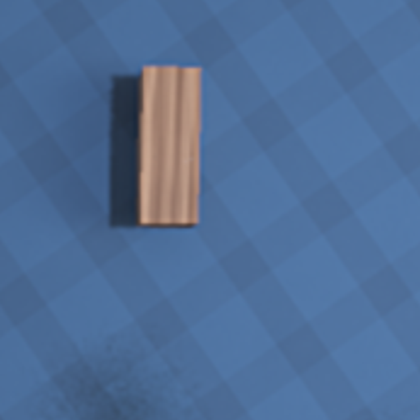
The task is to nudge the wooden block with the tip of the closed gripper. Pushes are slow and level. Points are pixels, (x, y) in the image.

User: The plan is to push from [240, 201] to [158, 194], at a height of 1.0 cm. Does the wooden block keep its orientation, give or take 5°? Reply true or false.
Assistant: false

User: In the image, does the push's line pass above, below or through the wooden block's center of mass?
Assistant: Below it

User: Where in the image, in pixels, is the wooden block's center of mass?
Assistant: [167, 149]

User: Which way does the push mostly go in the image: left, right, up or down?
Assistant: left
